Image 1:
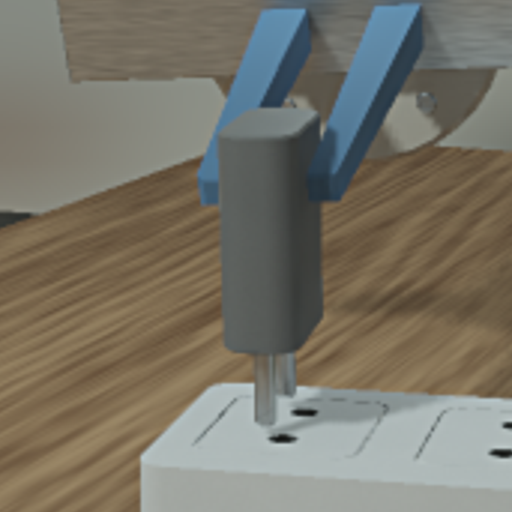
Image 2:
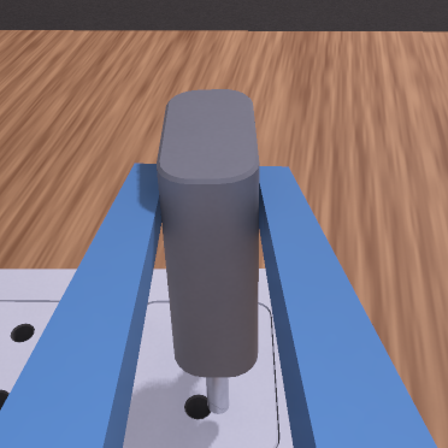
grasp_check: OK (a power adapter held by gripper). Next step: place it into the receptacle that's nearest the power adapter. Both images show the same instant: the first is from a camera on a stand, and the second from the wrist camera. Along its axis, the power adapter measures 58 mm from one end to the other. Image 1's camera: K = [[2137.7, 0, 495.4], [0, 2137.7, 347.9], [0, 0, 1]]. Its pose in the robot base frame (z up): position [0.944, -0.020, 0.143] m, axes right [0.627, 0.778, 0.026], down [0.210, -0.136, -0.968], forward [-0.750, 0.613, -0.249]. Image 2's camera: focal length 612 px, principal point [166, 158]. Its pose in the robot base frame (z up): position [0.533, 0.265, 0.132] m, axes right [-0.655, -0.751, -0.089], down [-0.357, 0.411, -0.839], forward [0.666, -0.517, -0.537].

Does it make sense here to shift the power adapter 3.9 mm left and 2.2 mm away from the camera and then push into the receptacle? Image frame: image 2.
Yes. It's already straight, so go ahead.
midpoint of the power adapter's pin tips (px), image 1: [276, 409]
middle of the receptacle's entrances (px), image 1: [293, 425]
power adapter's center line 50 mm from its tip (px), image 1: [270, 164]
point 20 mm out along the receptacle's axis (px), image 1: [294, 328]
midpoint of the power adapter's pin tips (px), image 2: [218, 368]
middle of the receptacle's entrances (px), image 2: [200, 368]
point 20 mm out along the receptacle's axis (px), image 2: [194, 304]
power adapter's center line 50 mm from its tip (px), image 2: [210, 171]
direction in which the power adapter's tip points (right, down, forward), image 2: [0.07, 0.86, 0.51]
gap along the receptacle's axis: 2.6 mm
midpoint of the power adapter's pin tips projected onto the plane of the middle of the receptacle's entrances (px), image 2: [218, 376]
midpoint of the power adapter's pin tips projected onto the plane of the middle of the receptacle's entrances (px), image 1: [276, 421]

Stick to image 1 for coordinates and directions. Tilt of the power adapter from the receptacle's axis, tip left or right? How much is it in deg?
right, 1 degree
